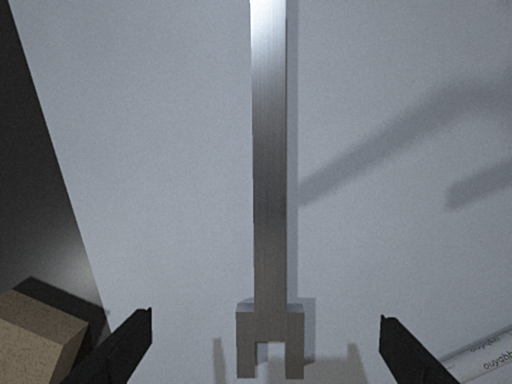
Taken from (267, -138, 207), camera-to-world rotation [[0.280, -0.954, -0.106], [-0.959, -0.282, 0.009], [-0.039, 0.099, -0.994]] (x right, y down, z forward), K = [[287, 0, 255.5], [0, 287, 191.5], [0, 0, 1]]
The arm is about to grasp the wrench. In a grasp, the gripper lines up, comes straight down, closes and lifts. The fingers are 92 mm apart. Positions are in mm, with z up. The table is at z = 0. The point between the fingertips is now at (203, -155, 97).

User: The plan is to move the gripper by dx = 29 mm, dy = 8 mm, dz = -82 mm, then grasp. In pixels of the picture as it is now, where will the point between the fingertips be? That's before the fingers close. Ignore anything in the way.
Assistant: (265, 217)

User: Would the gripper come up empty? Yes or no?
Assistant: Yes

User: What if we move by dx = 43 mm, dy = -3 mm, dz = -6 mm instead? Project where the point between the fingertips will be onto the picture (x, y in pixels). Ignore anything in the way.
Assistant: (300, 228)

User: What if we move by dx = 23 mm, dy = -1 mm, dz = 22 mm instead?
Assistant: (287, 305)

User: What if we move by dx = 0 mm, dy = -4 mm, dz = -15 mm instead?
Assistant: (273, 313)

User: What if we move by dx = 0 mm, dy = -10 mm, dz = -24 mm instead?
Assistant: (284, 306)
